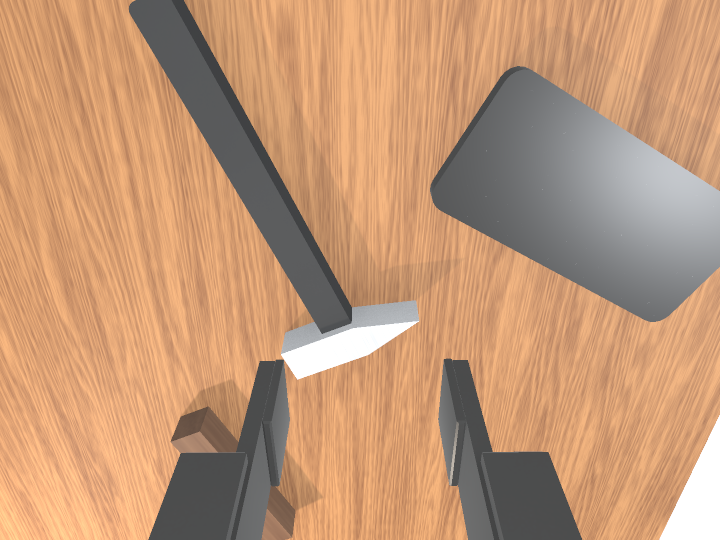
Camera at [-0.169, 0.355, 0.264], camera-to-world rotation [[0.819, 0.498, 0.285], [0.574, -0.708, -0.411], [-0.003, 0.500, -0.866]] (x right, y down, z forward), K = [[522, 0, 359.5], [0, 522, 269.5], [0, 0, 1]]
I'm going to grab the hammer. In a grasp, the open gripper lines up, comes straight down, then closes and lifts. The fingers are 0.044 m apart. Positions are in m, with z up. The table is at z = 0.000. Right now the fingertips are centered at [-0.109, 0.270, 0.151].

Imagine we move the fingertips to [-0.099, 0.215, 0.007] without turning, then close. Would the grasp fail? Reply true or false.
false

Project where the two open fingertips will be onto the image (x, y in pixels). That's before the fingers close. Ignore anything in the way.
[283, 280] and [360, 280]

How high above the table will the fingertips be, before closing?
0.007 m

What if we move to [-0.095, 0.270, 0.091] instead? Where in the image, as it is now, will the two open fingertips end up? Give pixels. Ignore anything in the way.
[335, 297] and [446, 296]

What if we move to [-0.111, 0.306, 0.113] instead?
[353, 232] and [490, 232]
